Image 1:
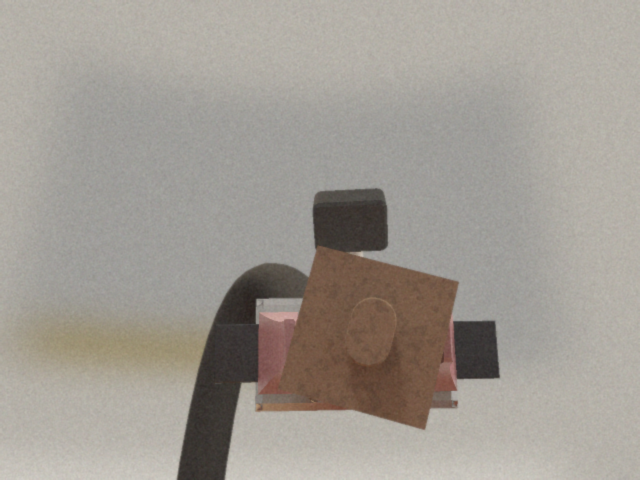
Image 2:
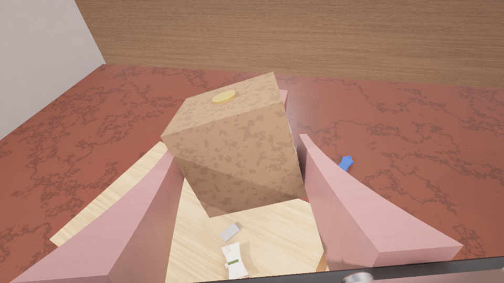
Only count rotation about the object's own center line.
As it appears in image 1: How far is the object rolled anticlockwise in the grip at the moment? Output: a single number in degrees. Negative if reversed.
-16

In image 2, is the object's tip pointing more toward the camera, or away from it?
away

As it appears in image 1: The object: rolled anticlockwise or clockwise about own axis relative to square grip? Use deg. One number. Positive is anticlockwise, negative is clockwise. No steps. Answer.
-16

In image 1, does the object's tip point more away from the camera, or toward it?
toward

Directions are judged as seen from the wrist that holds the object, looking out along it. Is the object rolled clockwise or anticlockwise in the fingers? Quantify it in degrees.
anticlockwise, 16 deg

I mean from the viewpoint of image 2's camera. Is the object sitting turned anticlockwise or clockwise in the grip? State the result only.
anticlockwise
